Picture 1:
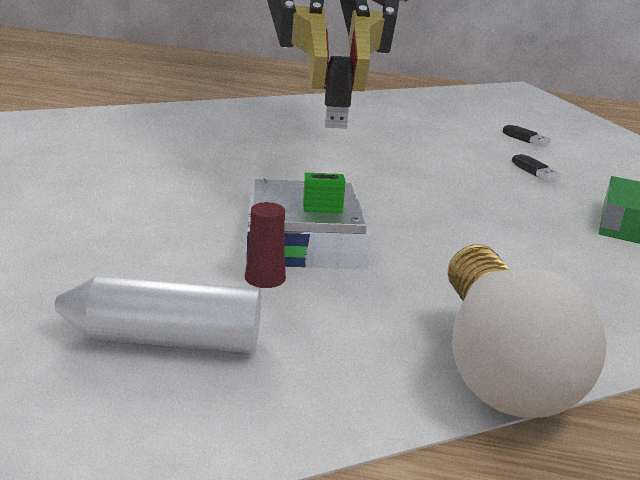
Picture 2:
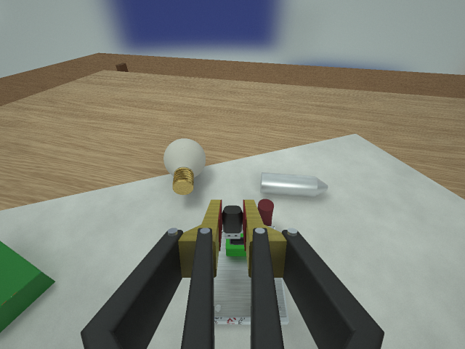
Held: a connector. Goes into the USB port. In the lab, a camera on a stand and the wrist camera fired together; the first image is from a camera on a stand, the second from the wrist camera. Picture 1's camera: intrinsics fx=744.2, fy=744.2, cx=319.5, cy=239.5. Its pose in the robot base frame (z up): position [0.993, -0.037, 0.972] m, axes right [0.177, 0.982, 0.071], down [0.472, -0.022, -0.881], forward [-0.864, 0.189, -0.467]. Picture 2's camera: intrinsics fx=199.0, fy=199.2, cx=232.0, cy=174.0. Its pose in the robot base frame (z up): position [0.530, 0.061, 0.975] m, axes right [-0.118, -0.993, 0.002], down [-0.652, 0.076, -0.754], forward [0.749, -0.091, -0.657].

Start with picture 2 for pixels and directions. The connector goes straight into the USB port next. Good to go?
Not yet. Shift the connector 5 mm right and 8 mm to the far side. Then push it straight in.
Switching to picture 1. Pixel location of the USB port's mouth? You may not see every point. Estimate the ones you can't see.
(324,176)
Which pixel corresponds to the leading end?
(335,127)
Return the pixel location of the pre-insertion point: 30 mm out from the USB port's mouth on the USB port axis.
(328,122)
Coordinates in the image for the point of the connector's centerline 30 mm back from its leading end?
(340,72)
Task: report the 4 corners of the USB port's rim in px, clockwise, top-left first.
(313,174), (335,175), (336,178), (313,177)
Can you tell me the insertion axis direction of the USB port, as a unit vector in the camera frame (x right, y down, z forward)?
[-0.06, 0.93, 0.35]
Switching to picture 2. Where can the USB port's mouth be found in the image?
(237,240)
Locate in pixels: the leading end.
(232,236)
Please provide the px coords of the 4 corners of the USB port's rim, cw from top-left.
(230,238), (244,238), (244,243), (230,243)
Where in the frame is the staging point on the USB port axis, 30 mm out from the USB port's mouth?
(238,225)
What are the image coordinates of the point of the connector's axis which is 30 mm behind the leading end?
(232,216)
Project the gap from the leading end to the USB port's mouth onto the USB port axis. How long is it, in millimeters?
26 mm
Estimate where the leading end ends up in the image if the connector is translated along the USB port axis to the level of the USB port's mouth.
(232,249)
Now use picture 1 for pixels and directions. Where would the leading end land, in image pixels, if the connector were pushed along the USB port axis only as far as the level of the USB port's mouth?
(332,173)
